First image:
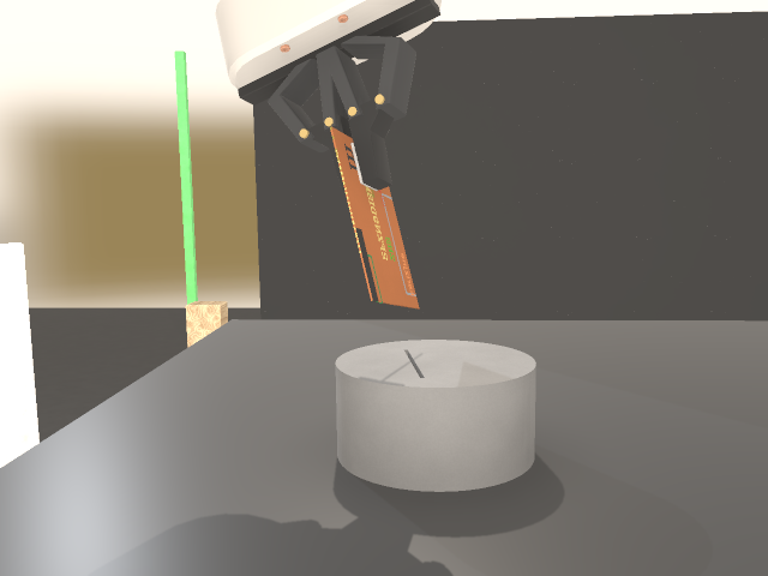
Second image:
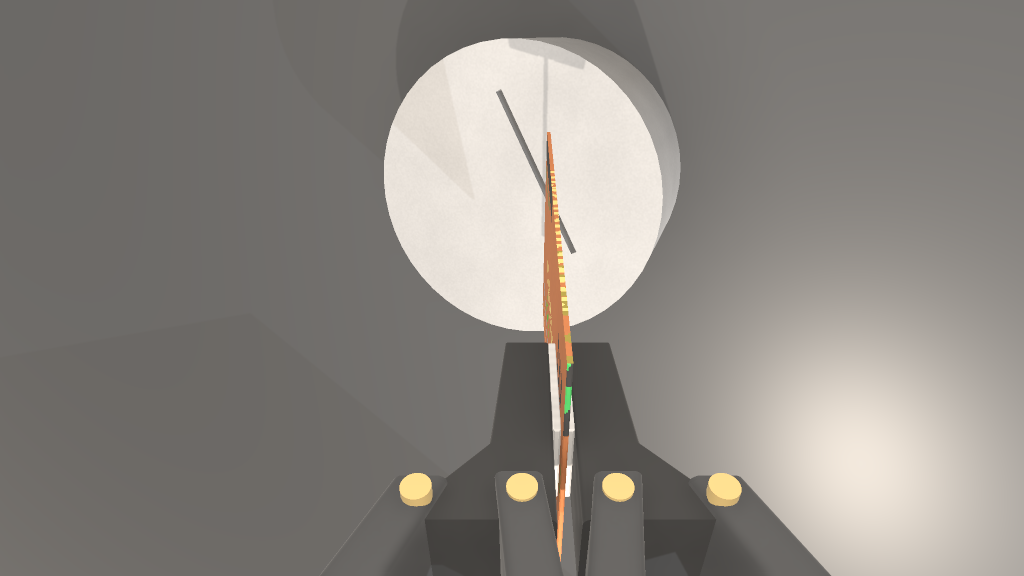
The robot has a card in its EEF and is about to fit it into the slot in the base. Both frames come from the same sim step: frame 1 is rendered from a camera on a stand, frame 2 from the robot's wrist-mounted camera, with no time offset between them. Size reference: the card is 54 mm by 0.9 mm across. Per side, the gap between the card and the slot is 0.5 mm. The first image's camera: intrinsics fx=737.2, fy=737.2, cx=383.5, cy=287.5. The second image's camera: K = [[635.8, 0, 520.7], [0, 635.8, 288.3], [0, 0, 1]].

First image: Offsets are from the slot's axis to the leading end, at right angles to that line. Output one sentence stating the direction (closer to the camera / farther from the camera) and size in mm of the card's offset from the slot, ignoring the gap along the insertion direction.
The card is 11.8 mm farther from the camera.
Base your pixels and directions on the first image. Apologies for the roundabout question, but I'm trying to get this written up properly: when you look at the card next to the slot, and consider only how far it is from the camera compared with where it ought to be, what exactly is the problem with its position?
It's too far from the camera
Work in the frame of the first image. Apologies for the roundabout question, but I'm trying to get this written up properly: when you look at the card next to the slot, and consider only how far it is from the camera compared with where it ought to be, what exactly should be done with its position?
Move it closer to the camera
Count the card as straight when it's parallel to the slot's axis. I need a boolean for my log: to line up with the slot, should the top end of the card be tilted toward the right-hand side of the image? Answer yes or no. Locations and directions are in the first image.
yes
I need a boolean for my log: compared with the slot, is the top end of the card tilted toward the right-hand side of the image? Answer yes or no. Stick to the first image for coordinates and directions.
no
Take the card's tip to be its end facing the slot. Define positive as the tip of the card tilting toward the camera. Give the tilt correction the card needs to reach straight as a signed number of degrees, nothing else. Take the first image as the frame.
-20
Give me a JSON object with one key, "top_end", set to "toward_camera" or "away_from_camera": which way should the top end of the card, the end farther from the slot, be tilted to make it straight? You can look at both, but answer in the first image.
{"top_end": "toward_camera"}
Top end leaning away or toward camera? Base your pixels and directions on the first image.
away
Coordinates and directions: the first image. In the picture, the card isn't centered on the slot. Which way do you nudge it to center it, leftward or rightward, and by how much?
Rightward, 7.6 mm
